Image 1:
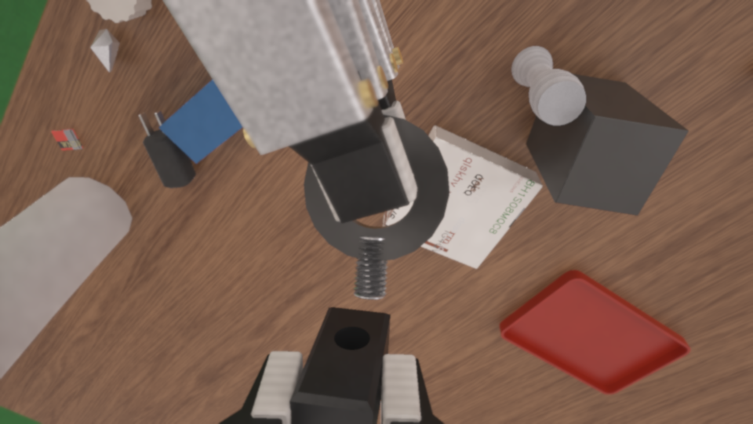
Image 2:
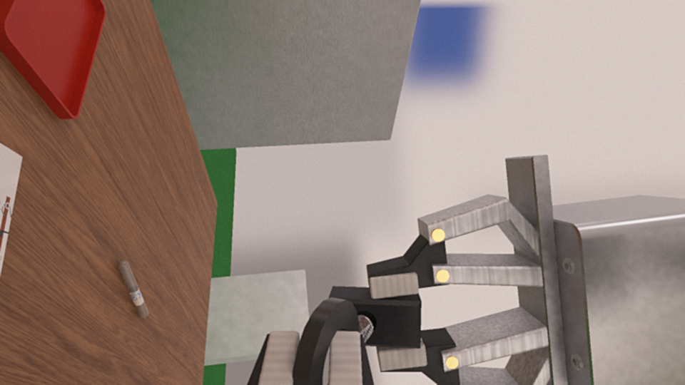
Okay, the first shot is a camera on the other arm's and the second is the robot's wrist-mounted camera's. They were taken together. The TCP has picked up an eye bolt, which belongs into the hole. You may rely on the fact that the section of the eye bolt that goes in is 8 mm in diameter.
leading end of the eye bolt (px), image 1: (369, 295)
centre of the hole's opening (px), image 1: (352, 337)
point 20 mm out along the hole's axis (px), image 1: (353, 268)
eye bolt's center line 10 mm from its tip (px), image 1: (372, 254)
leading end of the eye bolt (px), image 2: (362, 326)
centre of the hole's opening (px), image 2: (364, 322)
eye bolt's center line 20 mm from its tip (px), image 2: (338, 353)
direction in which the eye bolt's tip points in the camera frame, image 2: [0.39, -0.07, 0.92]
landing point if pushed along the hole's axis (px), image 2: (363, 312)
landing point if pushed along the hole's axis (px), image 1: (367, 338)

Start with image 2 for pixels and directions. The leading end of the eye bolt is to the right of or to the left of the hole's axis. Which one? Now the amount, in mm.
0.6 mm left

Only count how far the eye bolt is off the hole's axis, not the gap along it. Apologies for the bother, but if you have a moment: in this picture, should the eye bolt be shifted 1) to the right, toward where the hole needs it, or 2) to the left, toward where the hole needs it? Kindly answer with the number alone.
1

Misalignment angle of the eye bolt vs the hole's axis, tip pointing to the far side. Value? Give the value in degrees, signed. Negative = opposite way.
-2

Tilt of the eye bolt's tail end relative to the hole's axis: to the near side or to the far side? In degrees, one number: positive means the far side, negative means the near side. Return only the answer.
+2

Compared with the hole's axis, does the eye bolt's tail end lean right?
no

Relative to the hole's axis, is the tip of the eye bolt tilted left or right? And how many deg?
18° right

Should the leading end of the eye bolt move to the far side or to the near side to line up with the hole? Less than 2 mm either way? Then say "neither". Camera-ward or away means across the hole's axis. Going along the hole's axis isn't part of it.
far side

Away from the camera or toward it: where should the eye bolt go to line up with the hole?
Away from it

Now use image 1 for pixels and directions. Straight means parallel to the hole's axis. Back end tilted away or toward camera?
away

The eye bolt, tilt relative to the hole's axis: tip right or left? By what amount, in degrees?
2° left
